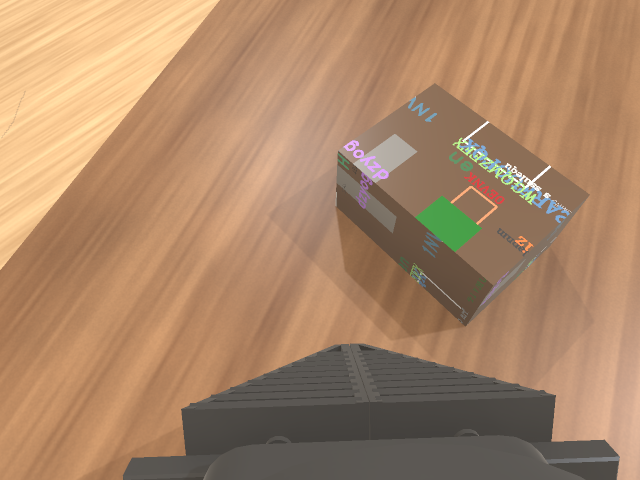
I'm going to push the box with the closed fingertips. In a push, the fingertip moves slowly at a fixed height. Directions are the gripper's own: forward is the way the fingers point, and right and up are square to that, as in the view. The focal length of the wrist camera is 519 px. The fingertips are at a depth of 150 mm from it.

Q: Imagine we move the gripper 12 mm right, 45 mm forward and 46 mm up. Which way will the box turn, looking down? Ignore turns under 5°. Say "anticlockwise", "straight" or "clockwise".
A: clockwise

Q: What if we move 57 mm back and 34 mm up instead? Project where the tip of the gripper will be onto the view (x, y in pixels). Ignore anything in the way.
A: (374, 343)

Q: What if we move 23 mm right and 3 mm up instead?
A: (429, 353)
